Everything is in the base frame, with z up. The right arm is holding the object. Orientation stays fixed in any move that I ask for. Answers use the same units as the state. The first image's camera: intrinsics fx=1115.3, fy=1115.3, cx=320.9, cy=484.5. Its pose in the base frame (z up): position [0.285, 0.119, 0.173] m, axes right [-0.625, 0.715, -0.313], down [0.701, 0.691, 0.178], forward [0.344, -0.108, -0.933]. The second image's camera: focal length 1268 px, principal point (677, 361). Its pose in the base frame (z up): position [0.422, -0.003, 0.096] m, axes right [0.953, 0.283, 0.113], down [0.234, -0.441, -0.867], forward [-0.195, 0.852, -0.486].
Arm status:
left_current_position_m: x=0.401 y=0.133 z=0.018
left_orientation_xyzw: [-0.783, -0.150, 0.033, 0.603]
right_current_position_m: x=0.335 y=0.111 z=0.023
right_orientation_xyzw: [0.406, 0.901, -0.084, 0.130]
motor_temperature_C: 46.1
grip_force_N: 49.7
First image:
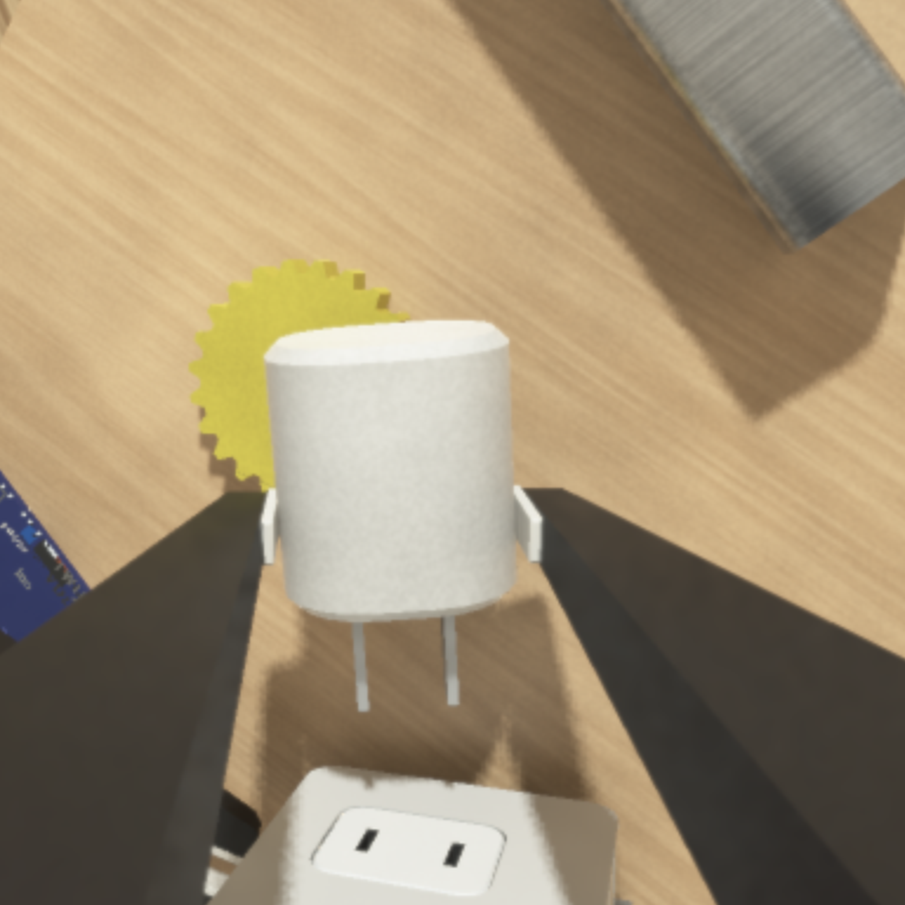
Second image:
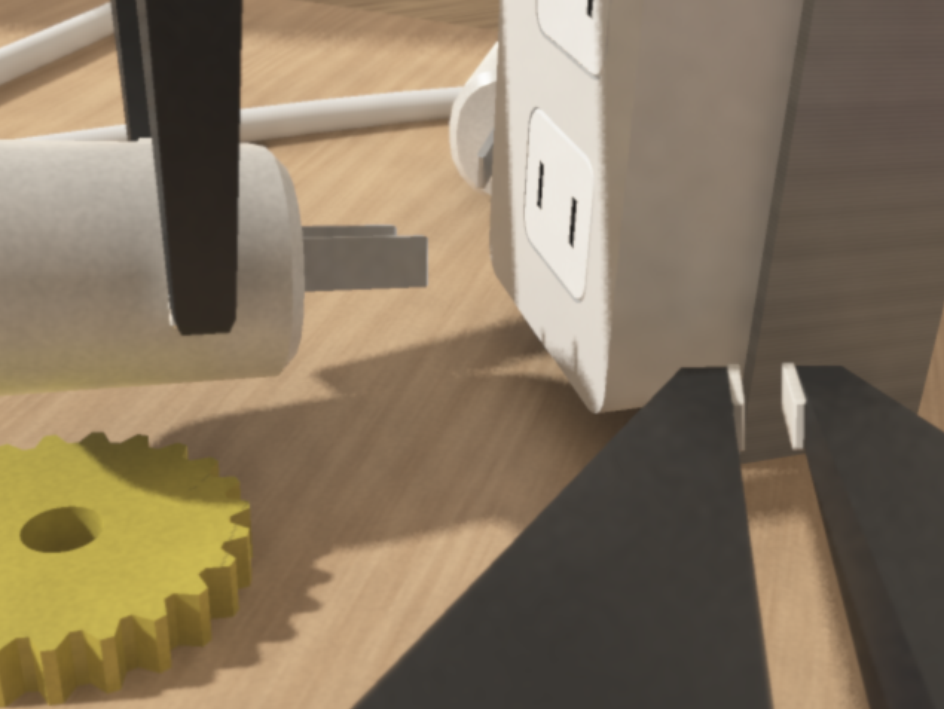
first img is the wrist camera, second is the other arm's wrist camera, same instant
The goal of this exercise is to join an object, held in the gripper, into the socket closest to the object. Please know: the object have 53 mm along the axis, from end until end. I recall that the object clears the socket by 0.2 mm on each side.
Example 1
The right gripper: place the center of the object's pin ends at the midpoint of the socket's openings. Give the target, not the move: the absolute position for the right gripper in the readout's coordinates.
x=0.349 y=0.126 z=0.028
